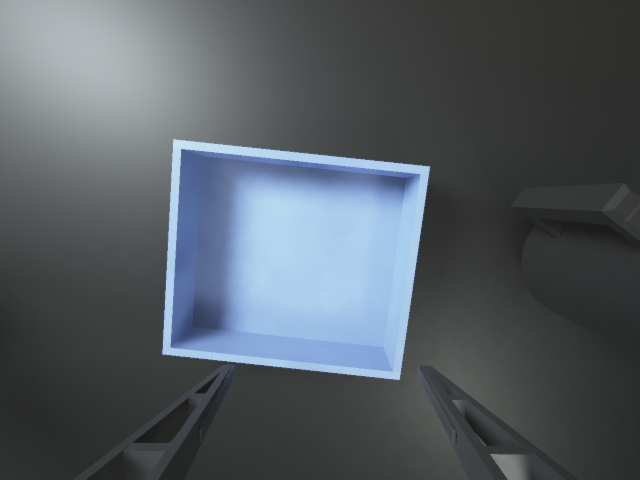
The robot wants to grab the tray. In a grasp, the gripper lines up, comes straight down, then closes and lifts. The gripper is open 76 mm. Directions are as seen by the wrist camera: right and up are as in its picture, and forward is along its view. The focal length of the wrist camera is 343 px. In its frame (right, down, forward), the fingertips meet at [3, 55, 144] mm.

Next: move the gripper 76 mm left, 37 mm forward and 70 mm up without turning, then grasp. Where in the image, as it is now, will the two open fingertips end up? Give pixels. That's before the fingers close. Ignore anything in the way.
[109, 211] and [253, 210]

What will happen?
It's held firmly, and lifts cleanly.

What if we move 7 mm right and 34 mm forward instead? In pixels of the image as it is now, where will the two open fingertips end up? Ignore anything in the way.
[264, 345] and [412, 345]

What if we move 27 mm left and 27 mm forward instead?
[195, 349] and [347, 349]

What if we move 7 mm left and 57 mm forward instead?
[247, 332] and [377, 333]

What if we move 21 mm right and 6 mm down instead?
[286, 382] and [468, 383]

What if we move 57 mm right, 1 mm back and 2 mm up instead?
[371, 364] and [555, 365]

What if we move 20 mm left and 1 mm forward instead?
[189, 368] and [368, 369]

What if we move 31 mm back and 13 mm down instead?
[212, 446] and [444, 448]
